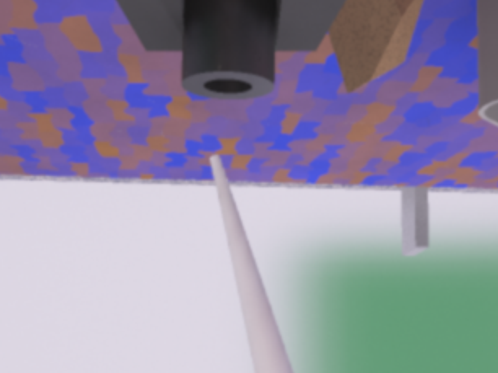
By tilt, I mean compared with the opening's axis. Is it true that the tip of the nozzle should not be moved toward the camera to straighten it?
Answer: No
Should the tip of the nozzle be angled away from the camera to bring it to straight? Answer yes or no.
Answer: no
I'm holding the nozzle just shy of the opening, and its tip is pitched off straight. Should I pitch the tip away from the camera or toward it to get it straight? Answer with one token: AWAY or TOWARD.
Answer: TOWARD
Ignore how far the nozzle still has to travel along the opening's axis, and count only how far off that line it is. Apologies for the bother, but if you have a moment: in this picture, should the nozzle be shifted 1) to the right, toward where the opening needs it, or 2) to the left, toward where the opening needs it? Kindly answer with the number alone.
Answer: 1
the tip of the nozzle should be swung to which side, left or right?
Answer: right
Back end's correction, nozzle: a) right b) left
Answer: b
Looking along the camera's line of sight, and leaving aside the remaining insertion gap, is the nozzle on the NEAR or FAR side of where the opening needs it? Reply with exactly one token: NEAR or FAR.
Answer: NEAR
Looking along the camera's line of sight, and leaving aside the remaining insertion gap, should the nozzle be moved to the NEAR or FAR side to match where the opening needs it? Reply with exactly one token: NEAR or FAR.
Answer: FAR
